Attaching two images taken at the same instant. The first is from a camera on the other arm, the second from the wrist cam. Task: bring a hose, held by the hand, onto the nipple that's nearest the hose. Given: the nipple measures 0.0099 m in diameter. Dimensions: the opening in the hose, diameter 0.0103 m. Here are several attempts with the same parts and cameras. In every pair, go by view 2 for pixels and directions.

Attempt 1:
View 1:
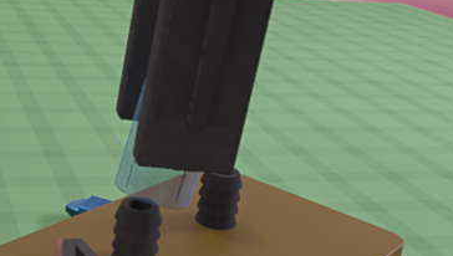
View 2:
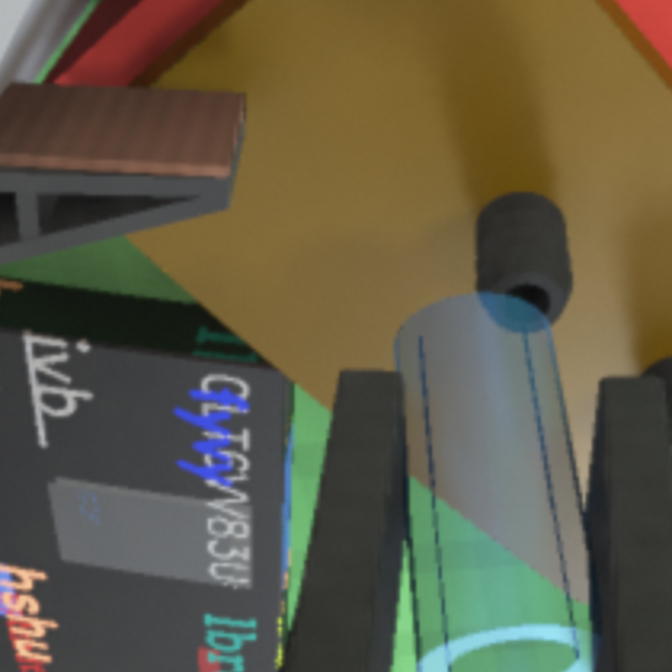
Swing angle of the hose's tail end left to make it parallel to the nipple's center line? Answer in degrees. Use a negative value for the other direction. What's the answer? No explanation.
5
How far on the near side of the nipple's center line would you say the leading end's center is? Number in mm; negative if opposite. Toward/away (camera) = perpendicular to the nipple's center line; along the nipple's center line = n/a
-0.5
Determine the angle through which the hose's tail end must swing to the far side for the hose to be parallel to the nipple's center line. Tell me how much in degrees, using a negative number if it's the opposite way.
-12
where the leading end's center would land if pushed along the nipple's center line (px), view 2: (472, 310)

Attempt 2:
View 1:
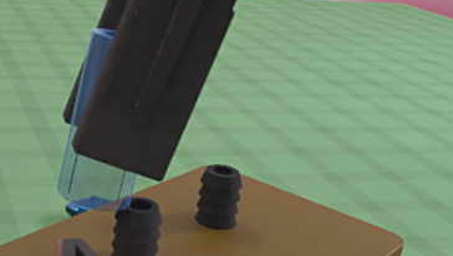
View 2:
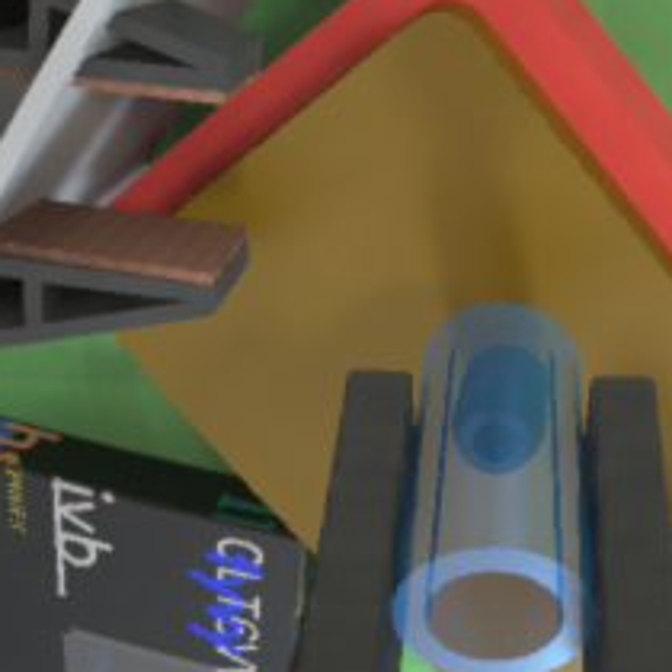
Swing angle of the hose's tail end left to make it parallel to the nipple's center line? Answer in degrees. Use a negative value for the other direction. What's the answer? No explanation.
5
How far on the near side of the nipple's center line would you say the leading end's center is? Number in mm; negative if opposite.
9.7
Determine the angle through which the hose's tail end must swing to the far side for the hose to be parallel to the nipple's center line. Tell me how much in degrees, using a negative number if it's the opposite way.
-8
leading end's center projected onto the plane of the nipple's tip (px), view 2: (502, 359)

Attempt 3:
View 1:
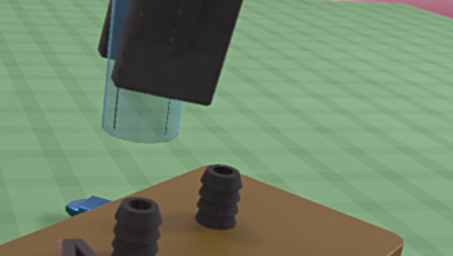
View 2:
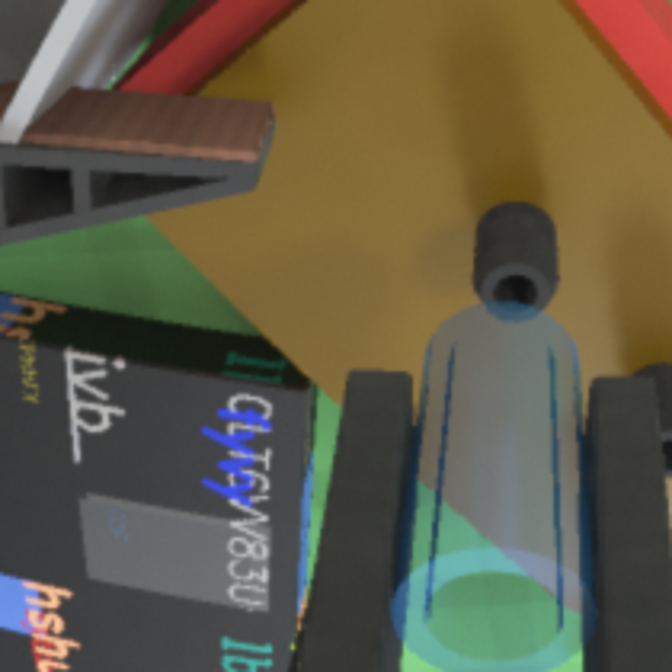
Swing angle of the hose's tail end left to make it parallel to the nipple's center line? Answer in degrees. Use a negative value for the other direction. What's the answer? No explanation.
0
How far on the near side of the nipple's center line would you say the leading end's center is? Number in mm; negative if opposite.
2.1
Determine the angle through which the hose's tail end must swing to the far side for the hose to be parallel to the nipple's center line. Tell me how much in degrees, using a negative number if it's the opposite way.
0
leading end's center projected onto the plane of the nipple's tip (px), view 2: (504, 277)
